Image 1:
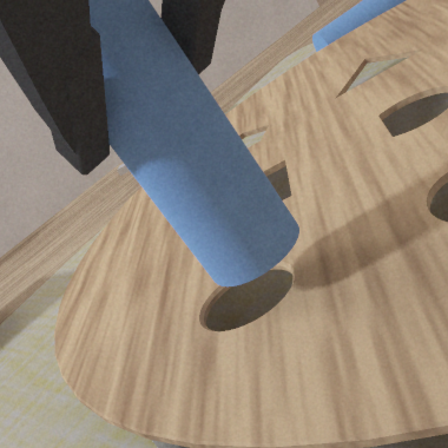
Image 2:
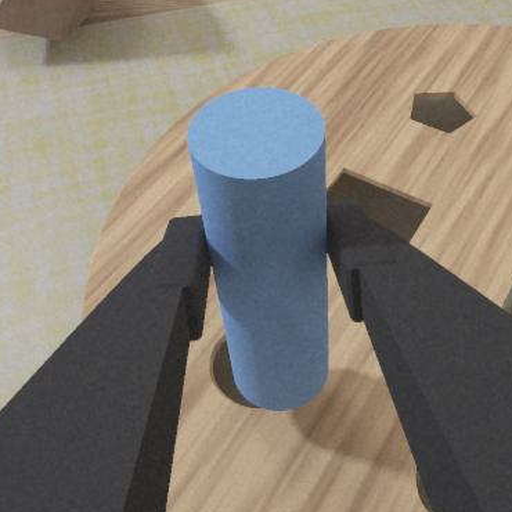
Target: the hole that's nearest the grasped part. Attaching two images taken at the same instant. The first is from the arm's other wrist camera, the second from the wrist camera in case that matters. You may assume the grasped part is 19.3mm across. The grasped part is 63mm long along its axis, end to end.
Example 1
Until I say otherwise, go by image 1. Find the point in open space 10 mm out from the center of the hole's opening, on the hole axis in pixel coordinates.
(221, 257)
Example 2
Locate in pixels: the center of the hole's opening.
(245, 294)
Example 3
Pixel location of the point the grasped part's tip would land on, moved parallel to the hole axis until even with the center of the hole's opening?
(277, 289)
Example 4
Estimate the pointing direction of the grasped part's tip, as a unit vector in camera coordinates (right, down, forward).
[0.59, 0.71, 0.37]
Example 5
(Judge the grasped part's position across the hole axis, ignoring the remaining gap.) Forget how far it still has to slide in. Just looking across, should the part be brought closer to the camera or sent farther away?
farther away
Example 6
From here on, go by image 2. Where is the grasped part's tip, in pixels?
(281, 367)
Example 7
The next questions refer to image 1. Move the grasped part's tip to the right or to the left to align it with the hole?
left
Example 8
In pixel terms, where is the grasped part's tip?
(254, 251)
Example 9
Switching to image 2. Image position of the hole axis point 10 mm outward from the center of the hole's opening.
(260, 337)
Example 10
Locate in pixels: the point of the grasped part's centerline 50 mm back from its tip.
(262, 195)
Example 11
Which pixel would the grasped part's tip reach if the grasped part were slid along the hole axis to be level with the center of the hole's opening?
(280, 391)
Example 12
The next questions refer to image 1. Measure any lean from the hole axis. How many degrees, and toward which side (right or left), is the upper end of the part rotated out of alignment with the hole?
3° to the left
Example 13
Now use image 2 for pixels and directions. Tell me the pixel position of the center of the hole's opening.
(260, 363)
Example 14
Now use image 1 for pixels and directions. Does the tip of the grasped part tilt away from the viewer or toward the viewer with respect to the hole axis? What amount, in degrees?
away, 2 deg
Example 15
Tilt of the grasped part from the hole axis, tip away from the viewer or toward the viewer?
away
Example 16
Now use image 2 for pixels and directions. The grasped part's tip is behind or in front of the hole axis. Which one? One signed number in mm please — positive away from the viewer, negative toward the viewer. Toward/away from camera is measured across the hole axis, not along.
-6.9
